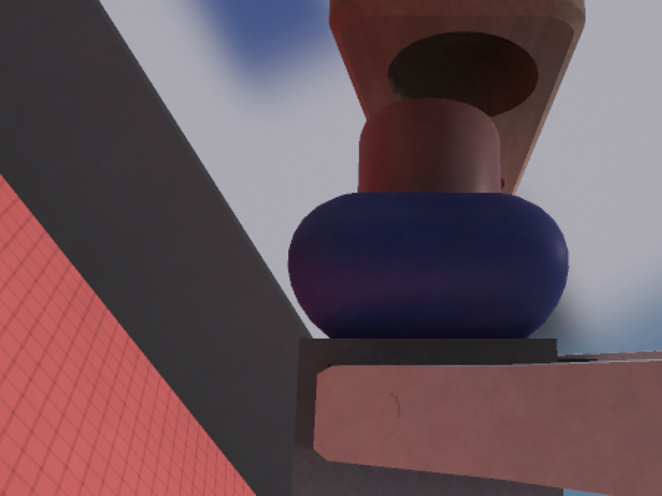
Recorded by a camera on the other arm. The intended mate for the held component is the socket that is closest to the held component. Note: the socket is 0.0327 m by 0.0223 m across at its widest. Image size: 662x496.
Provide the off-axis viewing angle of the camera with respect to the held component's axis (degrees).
71 degrees
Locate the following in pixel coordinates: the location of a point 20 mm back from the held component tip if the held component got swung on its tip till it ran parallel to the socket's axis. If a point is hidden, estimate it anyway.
(427, 269)
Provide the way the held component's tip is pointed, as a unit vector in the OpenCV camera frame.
[0.00, -0.97, 0.24]
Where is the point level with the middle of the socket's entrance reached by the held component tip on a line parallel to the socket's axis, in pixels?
(430, 87)
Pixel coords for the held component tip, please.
(429, 136)
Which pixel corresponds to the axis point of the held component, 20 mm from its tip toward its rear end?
(429, 269)
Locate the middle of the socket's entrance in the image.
(462, 83)
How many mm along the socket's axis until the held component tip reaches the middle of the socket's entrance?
7.7 mm
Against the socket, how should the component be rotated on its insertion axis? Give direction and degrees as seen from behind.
Anticlockwise 2°
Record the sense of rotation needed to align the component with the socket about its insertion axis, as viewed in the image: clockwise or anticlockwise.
anticlockwise
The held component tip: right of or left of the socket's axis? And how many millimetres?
left, 4.8 mm
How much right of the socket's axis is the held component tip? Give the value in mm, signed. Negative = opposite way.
-4.8
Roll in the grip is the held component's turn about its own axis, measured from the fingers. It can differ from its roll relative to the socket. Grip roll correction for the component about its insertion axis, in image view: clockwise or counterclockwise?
counterclockwise
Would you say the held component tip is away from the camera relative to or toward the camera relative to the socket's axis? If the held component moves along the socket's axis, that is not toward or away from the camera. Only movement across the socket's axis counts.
away
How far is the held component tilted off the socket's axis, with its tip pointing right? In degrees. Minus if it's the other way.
-1
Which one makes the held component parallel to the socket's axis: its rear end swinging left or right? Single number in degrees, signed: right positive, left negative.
-1
